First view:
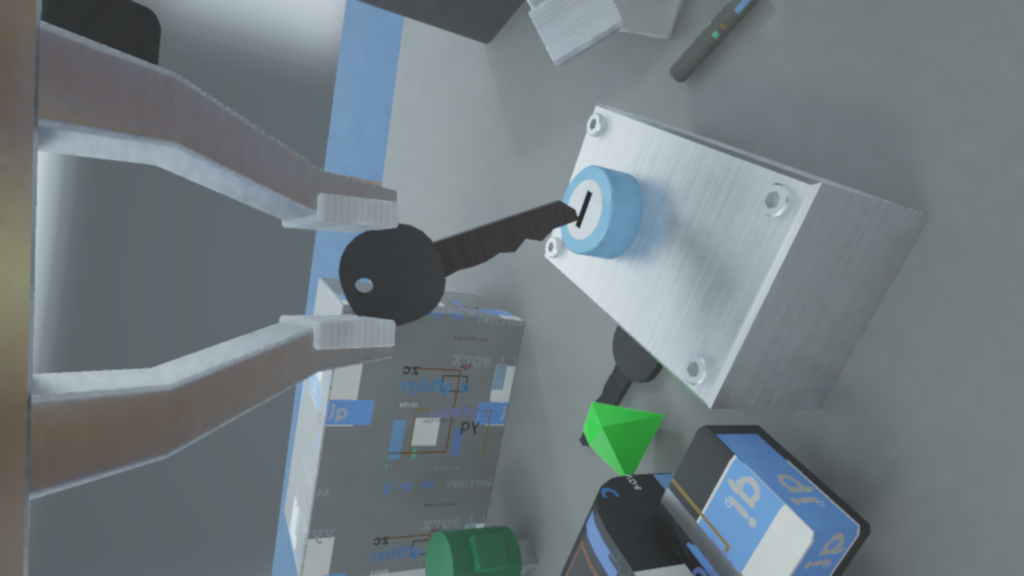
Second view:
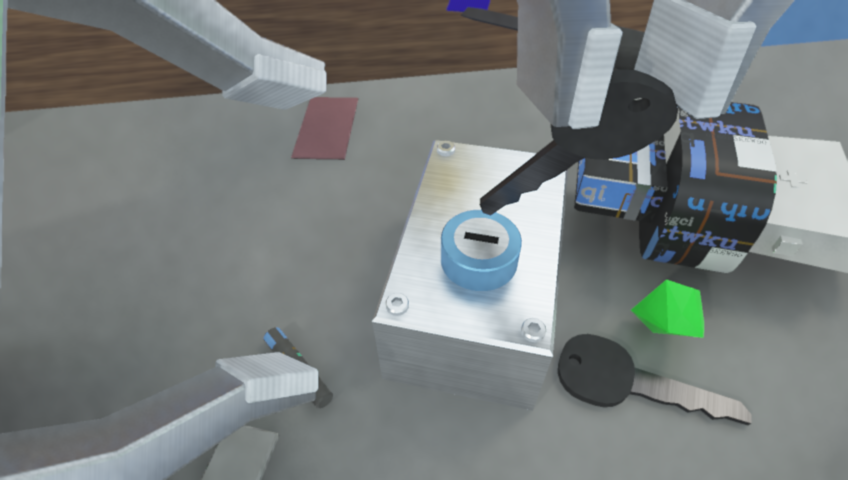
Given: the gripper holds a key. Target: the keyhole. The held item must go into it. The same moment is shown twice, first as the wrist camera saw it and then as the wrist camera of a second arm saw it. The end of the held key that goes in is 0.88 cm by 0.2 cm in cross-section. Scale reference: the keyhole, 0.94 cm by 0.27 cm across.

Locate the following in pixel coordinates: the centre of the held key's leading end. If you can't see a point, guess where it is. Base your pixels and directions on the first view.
[576, 214]
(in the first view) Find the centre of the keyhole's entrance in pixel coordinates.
[583, 209]
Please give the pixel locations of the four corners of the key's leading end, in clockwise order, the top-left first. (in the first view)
[573, 208], [576, 209], [578, 220], [576, 219]
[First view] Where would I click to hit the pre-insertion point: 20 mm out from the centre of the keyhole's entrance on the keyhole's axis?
[512, 194]
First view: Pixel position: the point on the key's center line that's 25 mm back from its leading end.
[475, 248]
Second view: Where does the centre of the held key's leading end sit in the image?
[486, 211]
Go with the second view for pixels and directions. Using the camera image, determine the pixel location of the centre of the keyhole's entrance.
[481, 237]
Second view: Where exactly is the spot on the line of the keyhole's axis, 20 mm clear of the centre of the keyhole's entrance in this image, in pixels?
[487, 184]
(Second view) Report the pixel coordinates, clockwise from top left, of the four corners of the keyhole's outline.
[465, 231], [499, 237], [498, 244], [463, 238]
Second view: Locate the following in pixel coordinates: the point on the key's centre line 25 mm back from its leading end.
[547, 165]
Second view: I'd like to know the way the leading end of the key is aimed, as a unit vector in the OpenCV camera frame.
[-0.47, 0.37, 0.80]
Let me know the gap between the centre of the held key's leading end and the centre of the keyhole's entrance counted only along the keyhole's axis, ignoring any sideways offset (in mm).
5
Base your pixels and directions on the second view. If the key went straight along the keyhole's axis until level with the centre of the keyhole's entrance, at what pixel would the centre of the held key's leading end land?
[485, 224]
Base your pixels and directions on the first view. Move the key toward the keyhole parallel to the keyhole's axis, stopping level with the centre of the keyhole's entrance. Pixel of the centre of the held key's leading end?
[594, 217]
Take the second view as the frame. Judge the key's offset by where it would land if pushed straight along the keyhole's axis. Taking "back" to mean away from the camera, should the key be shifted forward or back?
forward
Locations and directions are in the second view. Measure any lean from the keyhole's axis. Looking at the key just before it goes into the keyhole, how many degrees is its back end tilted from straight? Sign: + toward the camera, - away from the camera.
+10°
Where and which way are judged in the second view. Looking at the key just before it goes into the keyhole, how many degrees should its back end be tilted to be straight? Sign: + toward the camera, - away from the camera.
-10°
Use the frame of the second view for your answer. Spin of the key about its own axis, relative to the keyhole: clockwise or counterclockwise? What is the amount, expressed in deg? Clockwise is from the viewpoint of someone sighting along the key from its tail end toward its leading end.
13° counterclockwise
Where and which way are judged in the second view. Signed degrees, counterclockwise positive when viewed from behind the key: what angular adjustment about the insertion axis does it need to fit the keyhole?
-13
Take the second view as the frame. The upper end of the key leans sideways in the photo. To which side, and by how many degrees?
Right, 31°
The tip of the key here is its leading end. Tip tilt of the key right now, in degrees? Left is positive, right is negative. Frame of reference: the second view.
+31°
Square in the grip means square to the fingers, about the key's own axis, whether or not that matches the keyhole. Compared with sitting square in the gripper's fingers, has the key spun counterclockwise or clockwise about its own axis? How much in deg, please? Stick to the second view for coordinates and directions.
15° clockwise
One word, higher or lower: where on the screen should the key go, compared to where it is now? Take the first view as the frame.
higher
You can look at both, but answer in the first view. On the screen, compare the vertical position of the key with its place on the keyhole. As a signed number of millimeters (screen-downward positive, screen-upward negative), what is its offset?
+1 mm
